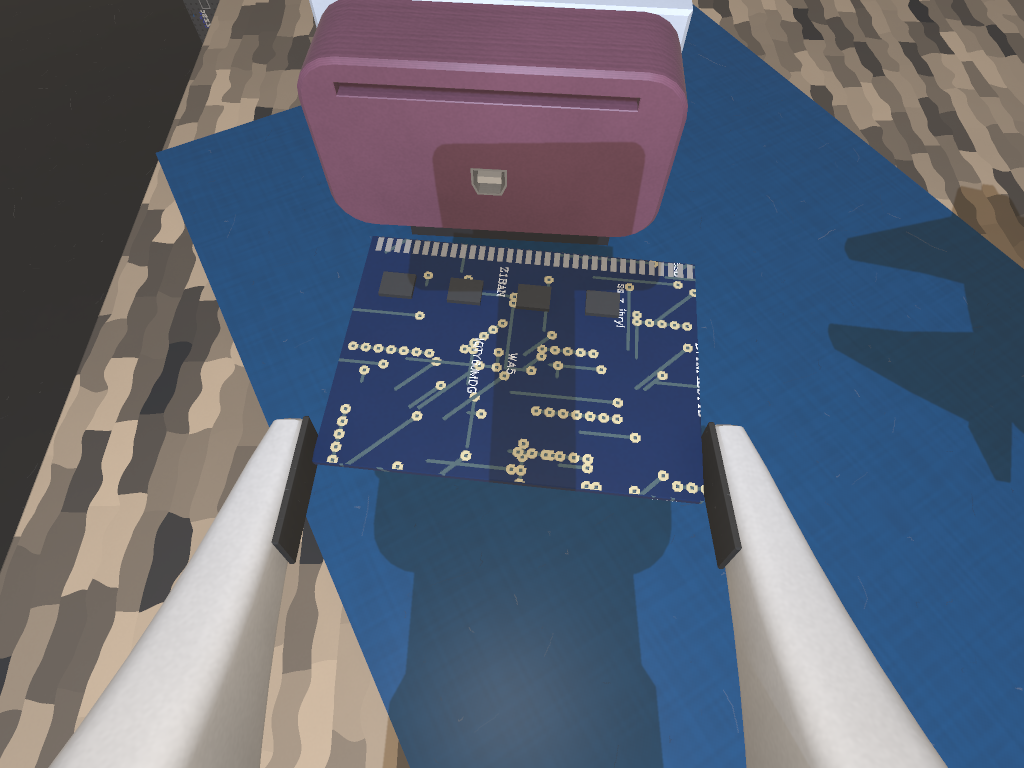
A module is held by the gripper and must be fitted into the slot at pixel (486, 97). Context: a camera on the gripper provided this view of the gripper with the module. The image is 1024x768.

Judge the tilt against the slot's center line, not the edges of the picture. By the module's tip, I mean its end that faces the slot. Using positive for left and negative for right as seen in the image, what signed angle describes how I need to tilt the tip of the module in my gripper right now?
2°
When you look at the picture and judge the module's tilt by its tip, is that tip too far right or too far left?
The tip is too far right.
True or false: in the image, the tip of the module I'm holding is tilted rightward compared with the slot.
True
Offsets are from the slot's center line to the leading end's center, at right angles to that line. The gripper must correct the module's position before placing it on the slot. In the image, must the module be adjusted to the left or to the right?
To the left
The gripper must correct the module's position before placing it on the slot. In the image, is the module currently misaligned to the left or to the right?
To the right
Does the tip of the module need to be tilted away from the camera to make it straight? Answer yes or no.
yes
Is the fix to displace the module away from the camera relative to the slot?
No
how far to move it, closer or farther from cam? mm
closer, 8.5 mm
